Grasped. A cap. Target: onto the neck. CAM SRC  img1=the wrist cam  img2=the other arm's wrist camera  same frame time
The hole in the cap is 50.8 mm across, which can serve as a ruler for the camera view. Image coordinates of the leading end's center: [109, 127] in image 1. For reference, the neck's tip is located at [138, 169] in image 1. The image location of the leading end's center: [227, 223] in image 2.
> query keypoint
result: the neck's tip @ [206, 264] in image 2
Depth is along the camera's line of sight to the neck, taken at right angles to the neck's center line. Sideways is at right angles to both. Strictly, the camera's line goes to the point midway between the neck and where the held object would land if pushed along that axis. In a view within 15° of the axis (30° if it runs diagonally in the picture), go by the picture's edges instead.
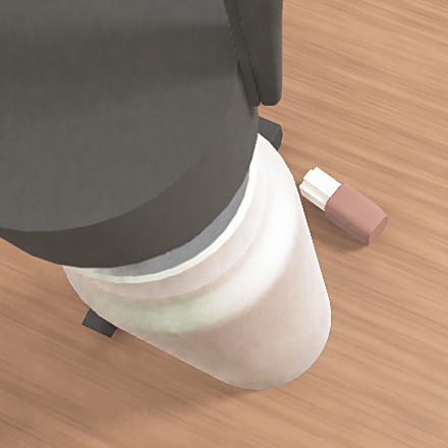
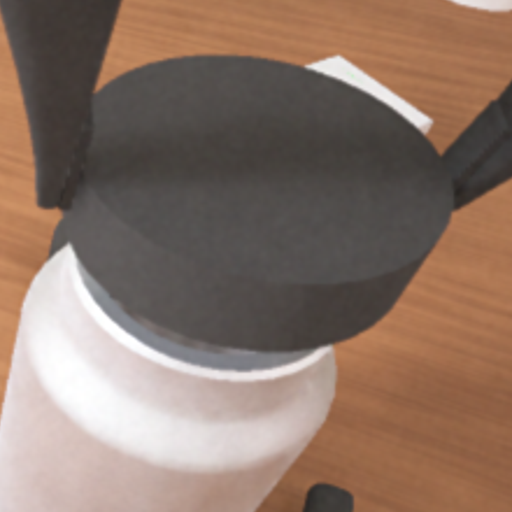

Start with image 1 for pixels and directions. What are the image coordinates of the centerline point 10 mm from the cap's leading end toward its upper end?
[78, 88]

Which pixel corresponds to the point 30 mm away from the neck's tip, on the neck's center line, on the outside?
[41, 50]

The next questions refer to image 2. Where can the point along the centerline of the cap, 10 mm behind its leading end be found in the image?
[245, 178]

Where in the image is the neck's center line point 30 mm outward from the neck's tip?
[265, 132]

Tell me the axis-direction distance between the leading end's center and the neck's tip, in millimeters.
12

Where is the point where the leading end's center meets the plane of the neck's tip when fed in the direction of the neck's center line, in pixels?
[206, 269]

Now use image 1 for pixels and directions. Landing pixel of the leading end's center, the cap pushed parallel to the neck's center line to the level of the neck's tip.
[139, 164]

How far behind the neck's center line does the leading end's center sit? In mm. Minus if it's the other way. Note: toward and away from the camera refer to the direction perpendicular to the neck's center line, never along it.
1

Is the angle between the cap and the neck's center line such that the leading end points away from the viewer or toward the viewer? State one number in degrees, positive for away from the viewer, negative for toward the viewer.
1.9

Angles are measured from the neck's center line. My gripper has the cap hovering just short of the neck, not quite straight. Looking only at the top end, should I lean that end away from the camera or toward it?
Away from the camera.

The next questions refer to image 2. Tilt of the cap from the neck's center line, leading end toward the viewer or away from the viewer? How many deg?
0.5° toward
